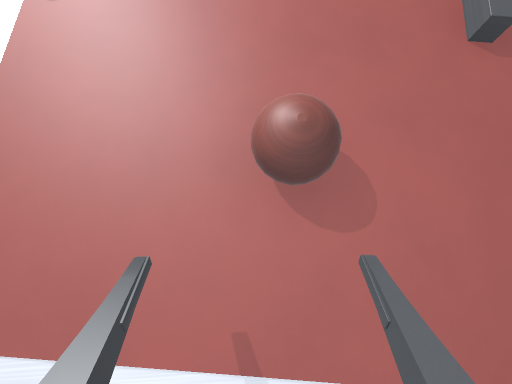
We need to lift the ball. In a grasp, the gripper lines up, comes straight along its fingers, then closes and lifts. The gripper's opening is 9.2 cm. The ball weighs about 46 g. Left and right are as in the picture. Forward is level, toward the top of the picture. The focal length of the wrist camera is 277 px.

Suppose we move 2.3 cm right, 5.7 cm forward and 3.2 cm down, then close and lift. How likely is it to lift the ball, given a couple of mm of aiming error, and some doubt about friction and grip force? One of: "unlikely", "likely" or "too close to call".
too close to call

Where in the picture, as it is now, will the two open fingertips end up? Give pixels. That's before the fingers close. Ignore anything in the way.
(216, 164) and (368, 163)

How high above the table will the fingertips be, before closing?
2.0 cm

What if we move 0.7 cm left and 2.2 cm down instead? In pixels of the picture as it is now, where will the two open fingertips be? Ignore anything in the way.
(153, 260) and (330, 259)

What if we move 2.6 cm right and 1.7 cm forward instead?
(211, 222) and (412, 221)

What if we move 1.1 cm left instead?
(126, 259) and (335, 258)

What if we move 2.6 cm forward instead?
(156, 201) and (353, 200)
